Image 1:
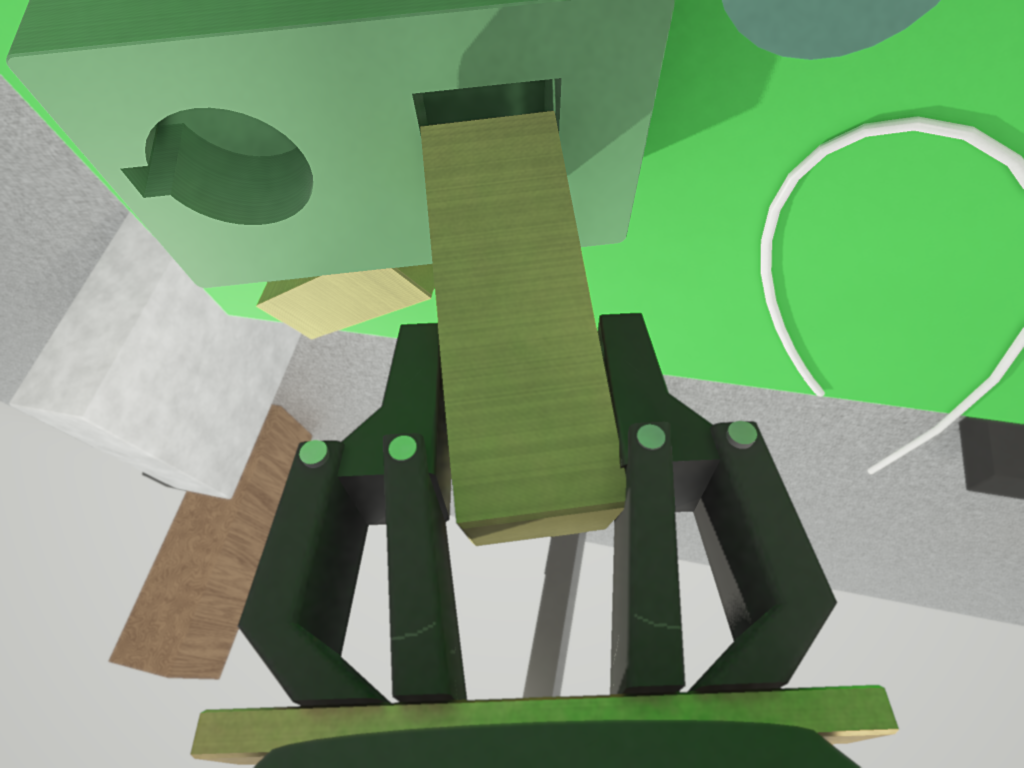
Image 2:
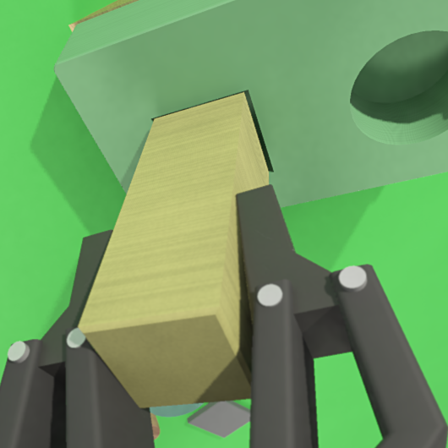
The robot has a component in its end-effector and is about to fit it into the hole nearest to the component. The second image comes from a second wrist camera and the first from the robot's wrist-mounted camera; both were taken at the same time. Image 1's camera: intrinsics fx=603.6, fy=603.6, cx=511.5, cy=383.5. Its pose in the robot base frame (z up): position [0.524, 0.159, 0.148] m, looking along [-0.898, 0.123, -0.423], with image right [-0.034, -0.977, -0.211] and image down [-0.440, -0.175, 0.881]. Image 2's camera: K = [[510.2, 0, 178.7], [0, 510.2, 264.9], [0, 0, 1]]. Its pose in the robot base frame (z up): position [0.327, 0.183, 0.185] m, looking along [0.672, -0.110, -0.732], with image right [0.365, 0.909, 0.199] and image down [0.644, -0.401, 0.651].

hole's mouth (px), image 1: (491, 145)
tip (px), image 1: (491, 162)
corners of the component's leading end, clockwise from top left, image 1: (424, 126), (549, 111), (546, 193), (442, 205)
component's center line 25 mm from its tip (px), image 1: (503, 251)
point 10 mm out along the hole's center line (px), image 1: (495, 176)
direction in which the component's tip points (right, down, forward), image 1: [-0.12, -0.93, 0.36]
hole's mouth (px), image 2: (214, 146)
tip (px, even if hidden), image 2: (213, 145)
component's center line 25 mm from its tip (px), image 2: (205, 190)
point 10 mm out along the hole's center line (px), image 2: (212, 164)
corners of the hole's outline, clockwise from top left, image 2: (150, 118), (248, 89), (274, 172), (186, 193)
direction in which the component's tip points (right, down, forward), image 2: [0.14, -0.69, 0.71]
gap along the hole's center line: 2.9 mm
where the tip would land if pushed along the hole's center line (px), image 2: (213, 139)
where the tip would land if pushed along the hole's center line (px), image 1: (489, 153)
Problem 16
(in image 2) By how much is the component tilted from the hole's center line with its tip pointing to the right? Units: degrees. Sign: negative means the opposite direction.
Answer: 3
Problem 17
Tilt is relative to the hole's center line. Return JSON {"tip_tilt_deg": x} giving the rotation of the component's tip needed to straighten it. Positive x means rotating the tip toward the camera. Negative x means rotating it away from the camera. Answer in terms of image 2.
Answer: {"tip_tilt_deg": 4}
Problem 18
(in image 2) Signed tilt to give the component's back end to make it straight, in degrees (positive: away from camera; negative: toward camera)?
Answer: +4°
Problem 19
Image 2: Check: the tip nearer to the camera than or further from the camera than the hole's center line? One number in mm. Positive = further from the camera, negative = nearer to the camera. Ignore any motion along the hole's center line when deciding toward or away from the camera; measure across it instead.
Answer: -2.5
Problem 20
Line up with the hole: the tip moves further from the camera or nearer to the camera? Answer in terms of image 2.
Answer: further
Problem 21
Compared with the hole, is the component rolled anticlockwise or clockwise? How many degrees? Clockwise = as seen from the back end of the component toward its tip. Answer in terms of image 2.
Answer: 0°
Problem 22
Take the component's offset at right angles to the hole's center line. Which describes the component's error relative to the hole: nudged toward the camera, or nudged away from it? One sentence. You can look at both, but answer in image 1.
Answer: It's nudged away from the camera.
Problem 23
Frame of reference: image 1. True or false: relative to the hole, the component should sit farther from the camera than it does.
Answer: False
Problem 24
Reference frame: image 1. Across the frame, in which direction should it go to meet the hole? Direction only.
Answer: right
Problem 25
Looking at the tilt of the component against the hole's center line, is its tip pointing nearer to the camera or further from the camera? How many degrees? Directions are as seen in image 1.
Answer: 5° nearer
